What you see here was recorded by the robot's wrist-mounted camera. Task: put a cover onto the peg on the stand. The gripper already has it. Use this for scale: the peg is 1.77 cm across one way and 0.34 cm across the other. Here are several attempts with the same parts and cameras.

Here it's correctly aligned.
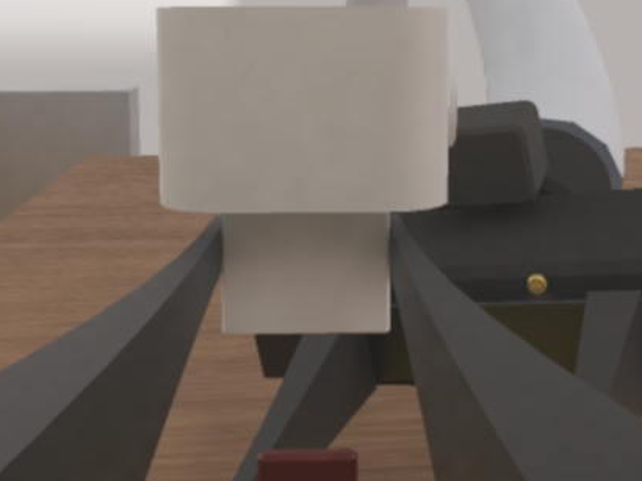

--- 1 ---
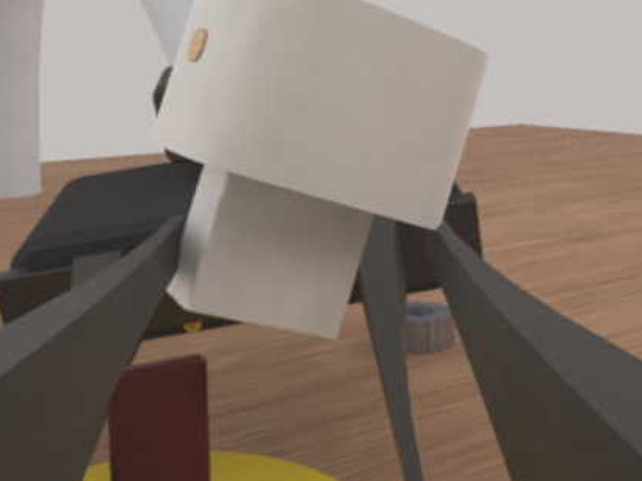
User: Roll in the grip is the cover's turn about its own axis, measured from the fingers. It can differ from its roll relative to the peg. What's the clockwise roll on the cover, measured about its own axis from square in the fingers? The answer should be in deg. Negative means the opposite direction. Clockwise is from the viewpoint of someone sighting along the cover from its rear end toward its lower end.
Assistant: -25

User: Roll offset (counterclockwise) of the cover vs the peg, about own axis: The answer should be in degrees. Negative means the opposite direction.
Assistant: -1

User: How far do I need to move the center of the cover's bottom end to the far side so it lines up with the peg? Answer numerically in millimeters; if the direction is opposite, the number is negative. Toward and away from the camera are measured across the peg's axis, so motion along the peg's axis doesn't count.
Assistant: +6
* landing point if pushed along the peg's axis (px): [252, 367]
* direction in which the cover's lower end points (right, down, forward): [-0.29, 0.96, -0.05]

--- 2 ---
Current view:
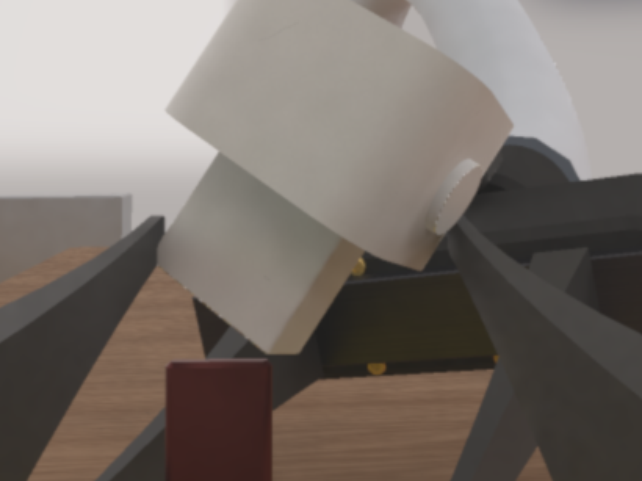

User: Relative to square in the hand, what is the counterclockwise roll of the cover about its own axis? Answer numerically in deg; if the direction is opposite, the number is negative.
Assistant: -25

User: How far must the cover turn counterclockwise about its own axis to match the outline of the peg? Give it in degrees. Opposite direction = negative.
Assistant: +24

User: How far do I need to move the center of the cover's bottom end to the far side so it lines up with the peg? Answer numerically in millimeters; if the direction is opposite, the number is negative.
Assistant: -4
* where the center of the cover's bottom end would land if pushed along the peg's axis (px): [223, 355]
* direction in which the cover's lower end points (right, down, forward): [-0.54, 0.84, -0.02]
